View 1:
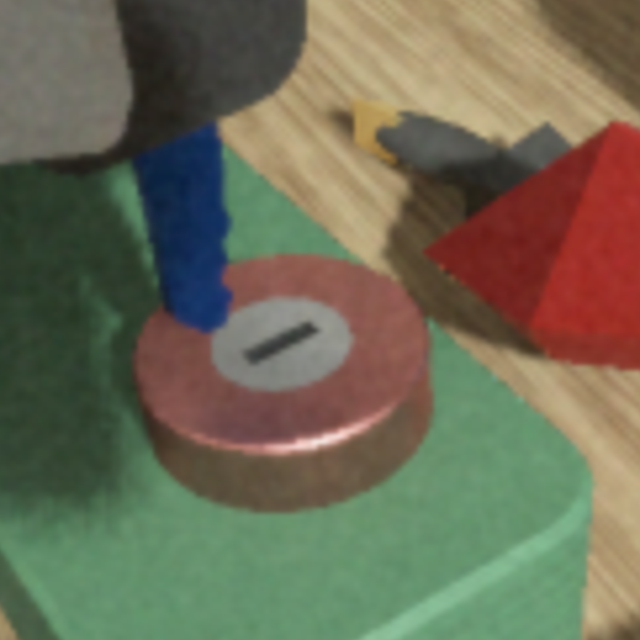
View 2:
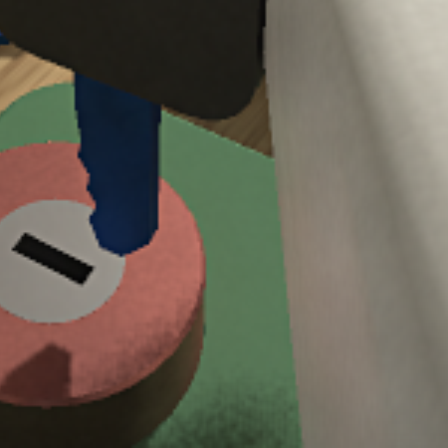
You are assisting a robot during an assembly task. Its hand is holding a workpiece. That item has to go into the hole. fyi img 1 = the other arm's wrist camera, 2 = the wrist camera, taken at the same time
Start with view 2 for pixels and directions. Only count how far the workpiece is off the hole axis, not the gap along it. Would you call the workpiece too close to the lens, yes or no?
Yes
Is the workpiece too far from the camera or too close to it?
Too close to the camera, by 3.4 mm.
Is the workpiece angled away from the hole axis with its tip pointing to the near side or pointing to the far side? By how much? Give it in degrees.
0°
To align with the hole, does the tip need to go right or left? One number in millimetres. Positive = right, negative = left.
-5.7
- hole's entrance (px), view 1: [280, 342]
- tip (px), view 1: [211, 324]
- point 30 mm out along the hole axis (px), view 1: [237, 52]
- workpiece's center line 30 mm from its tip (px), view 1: [149, 10]
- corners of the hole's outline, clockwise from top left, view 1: [239, 353], [308, 320], [321, 332], [251, 365]
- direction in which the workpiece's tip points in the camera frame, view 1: [0.05, 0.69, 0.72]
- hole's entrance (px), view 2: [53, 258]
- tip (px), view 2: [115, 244]
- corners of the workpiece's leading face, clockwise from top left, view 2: [109, 231], [131, 241], [121, 257], [99, 247]
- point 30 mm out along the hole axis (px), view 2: [48, 7]
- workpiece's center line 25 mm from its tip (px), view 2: [116, 27]
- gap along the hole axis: 5.8 mm
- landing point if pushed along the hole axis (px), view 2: [115, 289]
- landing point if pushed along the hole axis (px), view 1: [220, 372]
